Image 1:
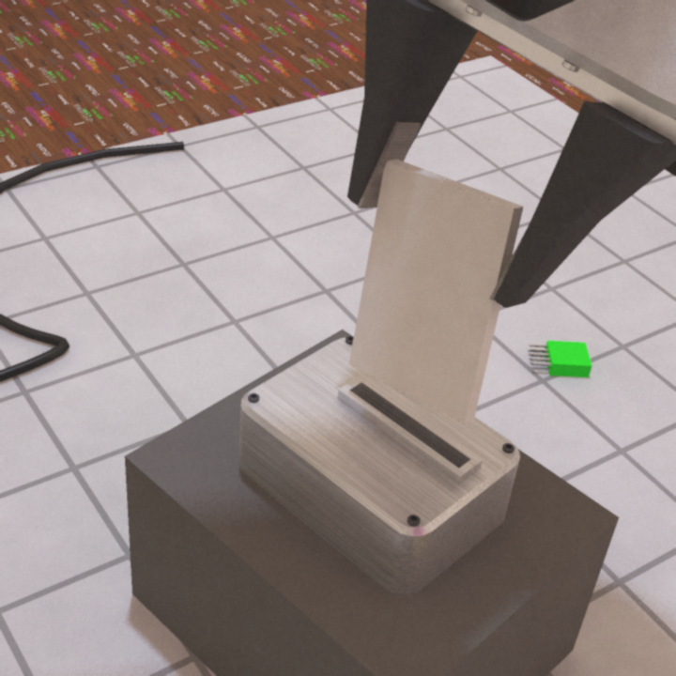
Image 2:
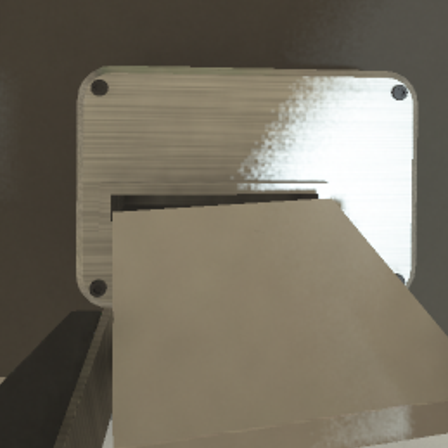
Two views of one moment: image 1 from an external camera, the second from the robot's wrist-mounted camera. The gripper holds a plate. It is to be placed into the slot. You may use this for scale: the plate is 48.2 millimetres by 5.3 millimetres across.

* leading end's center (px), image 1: [409, 391]
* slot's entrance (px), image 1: [408, 423]
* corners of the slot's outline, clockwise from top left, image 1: [349, 389], [361, 382], [471, 459], [459, 468]
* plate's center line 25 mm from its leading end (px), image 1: [423, 322]
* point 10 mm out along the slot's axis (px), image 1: [412, 401]
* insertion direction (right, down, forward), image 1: [-0.08, 0.77, 0.63]
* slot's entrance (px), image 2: [216, 207]
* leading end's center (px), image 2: [226, 215]
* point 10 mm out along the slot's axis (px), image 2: [217, 213]
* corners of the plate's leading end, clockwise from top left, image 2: [112, 211], [331, 197], [330, 219], [113, 235]
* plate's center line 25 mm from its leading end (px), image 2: [247, 267]
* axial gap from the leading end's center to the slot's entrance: 13.0 mm
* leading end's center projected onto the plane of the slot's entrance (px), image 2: [224, 207]
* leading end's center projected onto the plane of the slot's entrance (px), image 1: [404, 420]
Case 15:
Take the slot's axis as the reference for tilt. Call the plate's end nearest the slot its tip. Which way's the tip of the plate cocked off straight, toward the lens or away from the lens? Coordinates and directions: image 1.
Toward
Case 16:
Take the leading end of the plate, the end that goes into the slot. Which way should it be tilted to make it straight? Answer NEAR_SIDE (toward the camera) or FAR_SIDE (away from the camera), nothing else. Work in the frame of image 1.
FAR_SIDE
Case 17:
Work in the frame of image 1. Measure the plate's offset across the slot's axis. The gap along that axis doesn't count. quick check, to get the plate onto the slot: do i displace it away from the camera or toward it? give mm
toward the camera, 1.2 mm
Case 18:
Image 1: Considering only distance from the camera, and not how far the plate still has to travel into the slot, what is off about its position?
It is too far from the camera
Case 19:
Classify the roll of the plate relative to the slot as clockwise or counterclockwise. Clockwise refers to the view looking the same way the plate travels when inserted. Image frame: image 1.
counterclockwise
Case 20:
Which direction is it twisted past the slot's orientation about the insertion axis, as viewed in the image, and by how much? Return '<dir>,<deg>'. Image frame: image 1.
counterclockwise,2
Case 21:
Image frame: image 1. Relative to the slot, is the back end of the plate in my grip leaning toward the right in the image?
Yes
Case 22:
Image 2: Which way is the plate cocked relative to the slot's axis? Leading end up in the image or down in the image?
up
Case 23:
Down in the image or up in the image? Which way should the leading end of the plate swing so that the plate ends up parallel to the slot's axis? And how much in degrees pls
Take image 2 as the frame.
14° down
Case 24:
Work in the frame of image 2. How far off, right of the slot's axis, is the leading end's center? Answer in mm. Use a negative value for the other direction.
+1.8
